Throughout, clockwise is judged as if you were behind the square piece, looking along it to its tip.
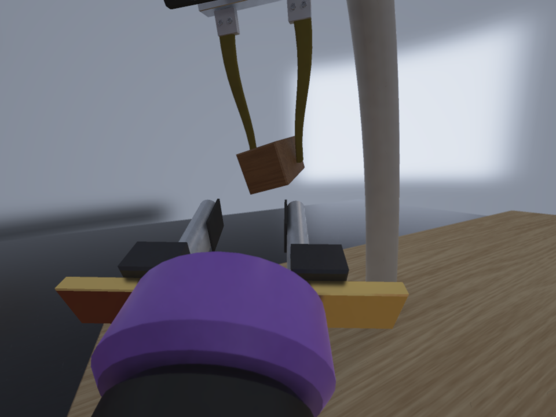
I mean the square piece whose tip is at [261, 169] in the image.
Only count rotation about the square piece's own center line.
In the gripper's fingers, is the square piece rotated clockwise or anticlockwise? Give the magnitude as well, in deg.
clockwise, 13 degrees
